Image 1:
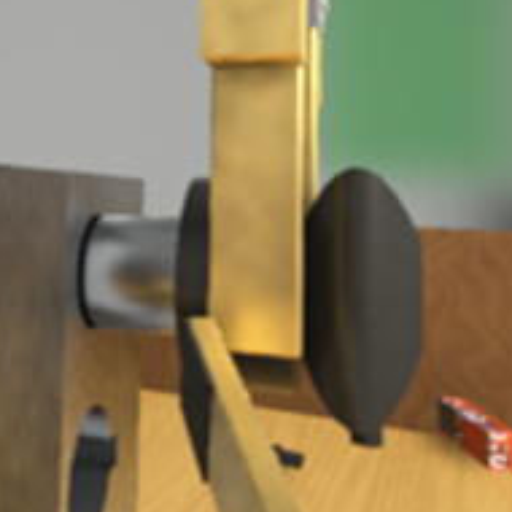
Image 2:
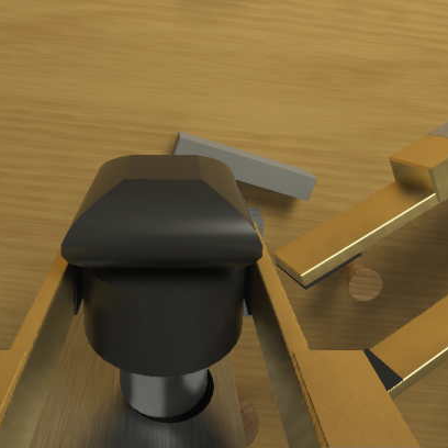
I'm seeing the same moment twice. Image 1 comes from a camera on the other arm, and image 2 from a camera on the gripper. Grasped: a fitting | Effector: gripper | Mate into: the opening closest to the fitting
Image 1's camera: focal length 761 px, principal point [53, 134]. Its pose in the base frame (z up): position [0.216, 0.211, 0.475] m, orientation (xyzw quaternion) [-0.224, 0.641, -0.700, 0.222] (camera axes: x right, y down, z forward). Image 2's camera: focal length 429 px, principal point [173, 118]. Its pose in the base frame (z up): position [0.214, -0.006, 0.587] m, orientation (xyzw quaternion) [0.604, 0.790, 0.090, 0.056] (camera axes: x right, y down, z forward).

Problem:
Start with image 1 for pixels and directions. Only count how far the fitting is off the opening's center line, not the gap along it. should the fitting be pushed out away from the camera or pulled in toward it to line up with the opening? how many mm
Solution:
pulled in toward the camera, 2.2 mm
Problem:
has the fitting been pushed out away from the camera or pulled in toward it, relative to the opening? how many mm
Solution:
pushed out away from the camera, 2.2 mm
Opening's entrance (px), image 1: [95, 271]
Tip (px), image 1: [101, 270]
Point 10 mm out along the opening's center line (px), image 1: [129, 273]
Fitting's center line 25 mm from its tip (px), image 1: [188, 276]
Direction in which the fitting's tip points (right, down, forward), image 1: [-0.93, 0.00, 0.37]
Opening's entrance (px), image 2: [169, 383]
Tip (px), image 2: [163, 381]
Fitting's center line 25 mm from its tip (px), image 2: [163, 320]
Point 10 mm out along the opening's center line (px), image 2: [169, 359]
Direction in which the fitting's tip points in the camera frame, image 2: [-0.01, 0.98, 0.21]
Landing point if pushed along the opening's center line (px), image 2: [163, 383]
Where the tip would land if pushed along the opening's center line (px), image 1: [98, 270]
